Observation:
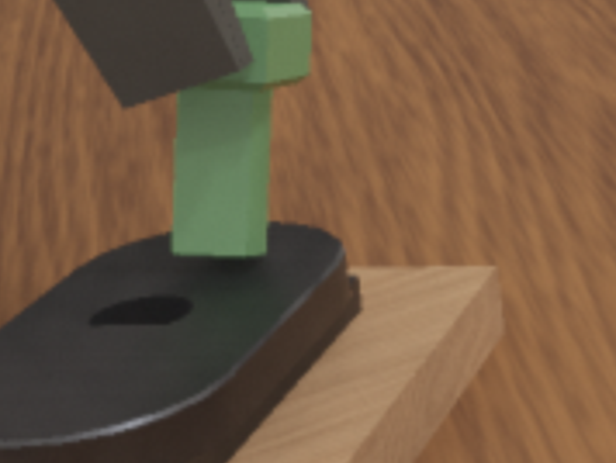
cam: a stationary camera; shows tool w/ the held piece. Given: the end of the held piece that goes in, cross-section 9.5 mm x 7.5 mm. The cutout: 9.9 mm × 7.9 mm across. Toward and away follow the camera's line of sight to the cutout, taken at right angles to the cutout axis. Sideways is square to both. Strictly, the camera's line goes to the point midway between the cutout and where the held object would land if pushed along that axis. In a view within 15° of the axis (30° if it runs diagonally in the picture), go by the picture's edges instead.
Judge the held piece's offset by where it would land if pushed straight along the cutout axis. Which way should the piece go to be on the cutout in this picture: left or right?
left

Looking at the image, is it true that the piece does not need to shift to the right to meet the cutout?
Yes

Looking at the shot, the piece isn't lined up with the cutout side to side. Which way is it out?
Right

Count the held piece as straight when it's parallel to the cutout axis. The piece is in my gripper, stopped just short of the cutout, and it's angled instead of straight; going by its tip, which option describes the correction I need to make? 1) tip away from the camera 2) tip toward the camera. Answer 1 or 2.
1

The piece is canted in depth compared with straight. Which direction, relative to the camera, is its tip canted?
Toward the camera

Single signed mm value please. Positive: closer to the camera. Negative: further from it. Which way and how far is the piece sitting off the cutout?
-10

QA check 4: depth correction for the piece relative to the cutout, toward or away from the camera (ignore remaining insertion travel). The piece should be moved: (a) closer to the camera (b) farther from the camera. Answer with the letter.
a

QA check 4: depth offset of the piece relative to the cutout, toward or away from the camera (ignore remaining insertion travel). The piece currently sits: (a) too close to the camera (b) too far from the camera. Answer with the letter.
b

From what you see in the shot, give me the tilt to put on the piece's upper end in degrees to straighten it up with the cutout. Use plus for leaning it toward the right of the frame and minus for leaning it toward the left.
-9°

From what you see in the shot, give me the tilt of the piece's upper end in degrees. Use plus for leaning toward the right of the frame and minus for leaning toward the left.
9°
